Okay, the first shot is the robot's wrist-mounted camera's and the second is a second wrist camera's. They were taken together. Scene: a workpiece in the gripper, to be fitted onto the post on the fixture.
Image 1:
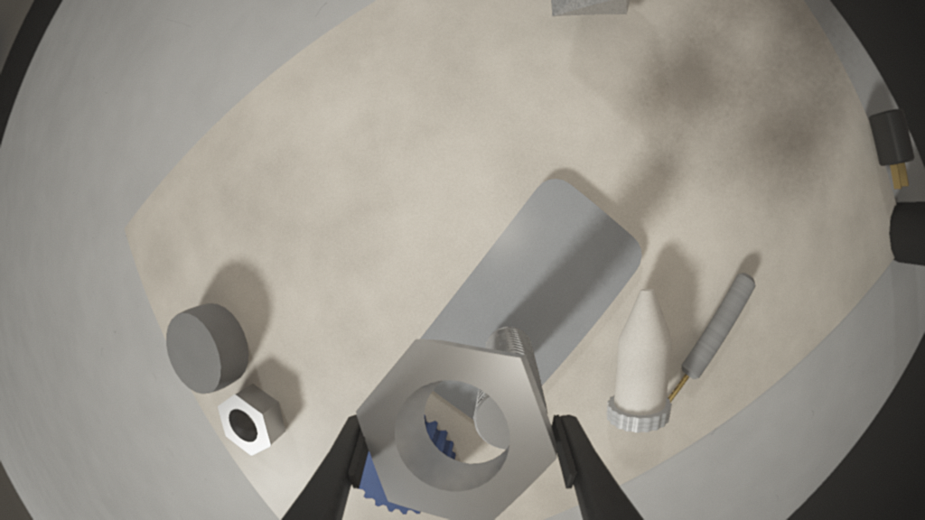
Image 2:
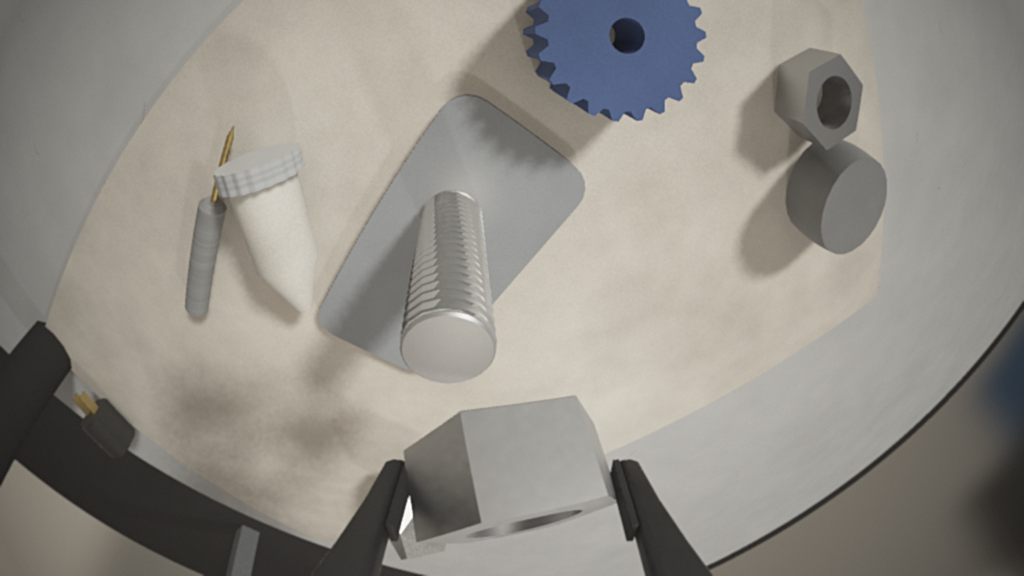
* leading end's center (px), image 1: (469, 419)
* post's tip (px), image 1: (511, 421)
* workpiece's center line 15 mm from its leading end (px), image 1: (452, 435)
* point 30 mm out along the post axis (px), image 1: (512, 493)
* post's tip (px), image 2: (447, 352)
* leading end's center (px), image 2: (503, 437)
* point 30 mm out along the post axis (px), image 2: (448, 489)
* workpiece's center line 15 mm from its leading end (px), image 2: (521, 515)
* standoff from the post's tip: 15 mm
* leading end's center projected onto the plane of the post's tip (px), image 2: (496, 378)
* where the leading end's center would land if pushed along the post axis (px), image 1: (475, 390)

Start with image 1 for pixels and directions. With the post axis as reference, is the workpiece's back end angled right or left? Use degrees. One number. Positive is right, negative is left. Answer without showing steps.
-7.2

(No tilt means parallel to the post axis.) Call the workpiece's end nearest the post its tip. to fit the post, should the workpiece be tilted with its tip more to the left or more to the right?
left

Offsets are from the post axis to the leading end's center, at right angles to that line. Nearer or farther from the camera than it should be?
nearer

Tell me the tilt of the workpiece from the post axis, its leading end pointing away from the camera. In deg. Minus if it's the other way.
16.6
